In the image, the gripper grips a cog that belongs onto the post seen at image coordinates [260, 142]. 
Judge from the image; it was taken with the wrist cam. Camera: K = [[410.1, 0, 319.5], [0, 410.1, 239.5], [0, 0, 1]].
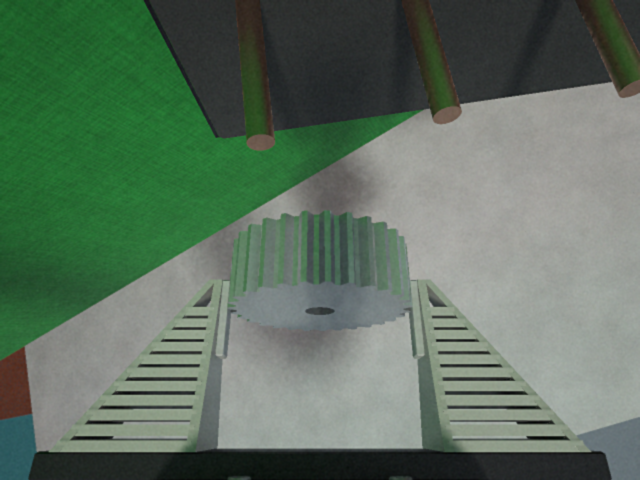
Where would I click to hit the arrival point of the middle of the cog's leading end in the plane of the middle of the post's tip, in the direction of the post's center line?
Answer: [307, 163]
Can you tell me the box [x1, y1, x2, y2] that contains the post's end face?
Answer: [246, 134, 275, 150]
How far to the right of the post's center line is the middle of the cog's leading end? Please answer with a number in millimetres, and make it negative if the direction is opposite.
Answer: 14
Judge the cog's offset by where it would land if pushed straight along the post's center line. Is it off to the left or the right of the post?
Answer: right
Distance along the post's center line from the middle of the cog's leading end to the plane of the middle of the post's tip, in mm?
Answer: 31 mm
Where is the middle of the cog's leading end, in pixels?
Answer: [319, 251]
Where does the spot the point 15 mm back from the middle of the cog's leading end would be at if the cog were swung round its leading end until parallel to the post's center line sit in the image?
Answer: [326, 300]
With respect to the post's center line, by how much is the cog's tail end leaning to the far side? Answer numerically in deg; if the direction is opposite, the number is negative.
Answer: -5.1
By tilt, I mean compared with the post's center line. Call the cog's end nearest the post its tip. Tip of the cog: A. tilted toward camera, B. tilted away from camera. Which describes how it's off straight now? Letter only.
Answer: B
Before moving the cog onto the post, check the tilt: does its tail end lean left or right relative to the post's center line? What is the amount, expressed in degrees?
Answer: left, 7.5 deg
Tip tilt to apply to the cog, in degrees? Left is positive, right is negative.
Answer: +7.5°
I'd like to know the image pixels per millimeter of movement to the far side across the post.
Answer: 2.0
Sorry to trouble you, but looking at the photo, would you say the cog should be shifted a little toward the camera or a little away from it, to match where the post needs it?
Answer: toward
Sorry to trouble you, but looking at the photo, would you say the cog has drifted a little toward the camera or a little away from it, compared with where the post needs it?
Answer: away
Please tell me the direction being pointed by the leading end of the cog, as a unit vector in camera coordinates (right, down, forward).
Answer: [0.00, -0.91, 0.42]
